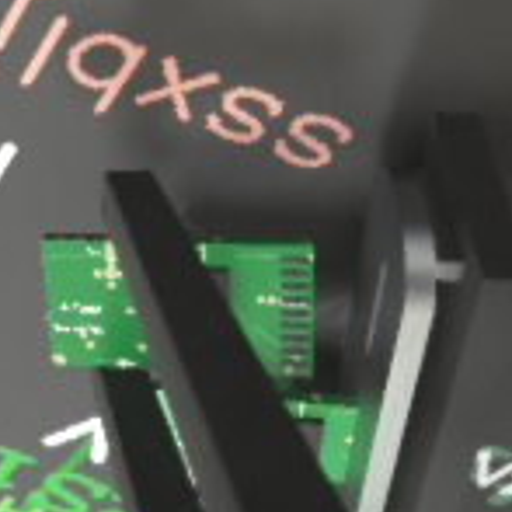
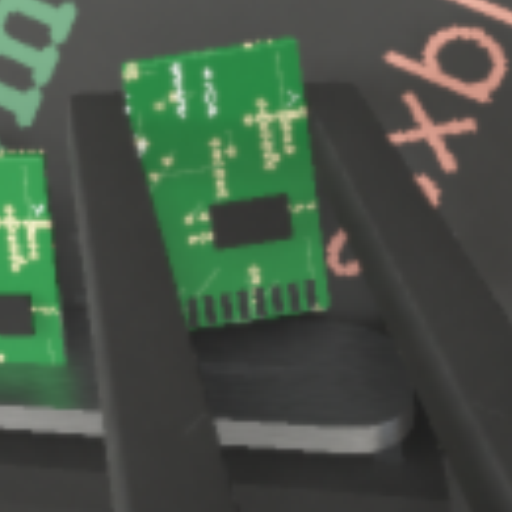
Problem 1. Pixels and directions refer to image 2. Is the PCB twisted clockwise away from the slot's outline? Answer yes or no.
No
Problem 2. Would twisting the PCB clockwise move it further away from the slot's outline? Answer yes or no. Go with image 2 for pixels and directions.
No
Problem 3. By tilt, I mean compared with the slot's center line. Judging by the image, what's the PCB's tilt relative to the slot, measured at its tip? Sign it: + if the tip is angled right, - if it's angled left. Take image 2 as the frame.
2°
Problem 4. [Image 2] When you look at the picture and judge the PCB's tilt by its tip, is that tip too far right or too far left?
The tip is too far right.
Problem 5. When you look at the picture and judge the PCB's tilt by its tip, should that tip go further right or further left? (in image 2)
The tip should go further left.
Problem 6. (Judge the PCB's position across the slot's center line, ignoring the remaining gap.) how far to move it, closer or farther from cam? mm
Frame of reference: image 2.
farther, 1.8 mm
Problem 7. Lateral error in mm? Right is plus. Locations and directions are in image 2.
2.7 mm
